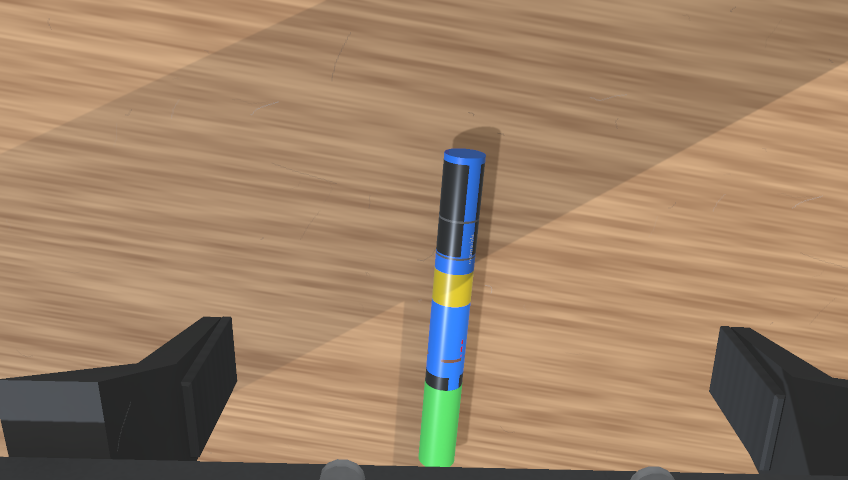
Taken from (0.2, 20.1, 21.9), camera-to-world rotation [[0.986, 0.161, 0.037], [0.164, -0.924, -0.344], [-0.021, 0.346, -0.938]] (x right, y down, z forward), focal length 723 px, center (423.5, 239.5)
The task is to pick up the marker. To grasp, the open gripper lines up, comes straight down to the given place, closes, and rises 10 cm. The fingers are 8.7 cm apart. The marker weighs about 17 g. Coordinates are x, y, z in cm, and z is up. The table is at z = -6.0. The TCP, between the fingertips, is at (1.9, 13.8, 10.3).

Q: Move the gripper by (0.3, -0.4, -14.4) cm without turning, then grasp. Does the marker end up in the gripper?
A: No

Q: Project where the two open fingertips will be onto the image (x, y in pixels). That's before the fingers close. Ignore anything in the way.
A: (344, 170) and (579, 174)

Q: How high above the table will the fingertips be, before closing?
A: 1.9 cm

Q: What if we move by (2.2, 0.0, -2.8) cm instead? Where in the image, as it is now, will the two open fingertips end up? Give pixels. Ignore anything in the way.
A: (366, 301) and (763, 308)

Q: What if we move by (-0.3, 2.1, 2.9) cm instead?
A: (163, 317) and (815, 330)

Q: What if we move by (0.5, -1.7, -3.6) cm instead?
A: (292, 341) and (658, 349)

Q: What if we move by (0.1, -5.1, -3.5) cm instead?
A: (259, 457) and (604, 465)

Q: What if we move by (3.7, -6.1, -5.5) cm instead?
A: (399, 462) and (706, 469)

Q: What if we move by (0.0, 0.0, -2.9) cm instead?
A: (270, 284) and (666, 292)

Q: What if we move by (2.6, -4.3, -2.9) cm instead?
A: (359, 461) and (721, 469)
